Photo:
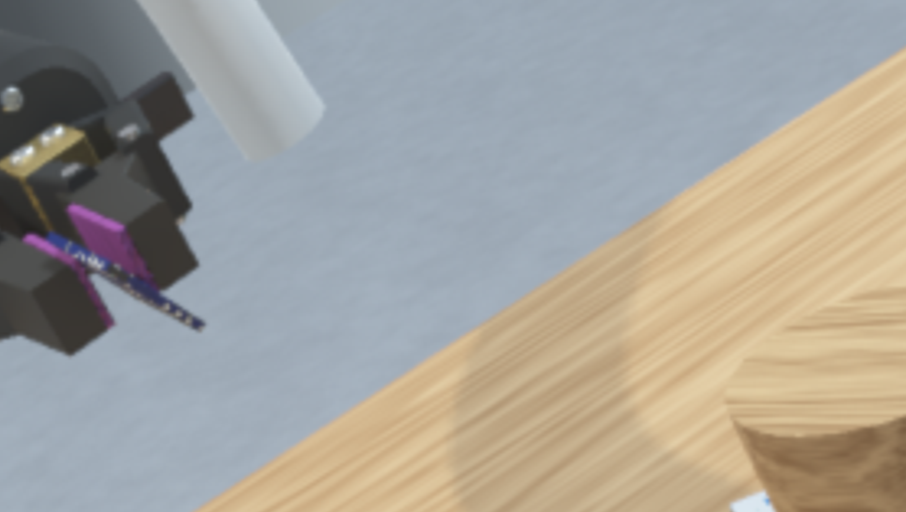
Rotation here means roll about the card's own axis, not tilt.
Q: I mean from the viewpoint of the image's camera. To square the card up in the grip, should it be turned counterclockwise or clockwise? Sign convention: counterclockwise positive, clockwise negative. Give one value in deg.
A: -26
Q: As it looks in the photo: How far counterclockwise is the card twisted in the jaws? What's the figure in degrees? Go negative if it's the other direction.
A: 26
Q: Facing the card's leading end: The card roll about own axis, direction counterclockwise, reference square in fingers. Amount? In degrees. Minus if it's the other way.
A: 26
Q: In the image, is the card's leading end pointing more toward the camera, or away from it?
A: Toward
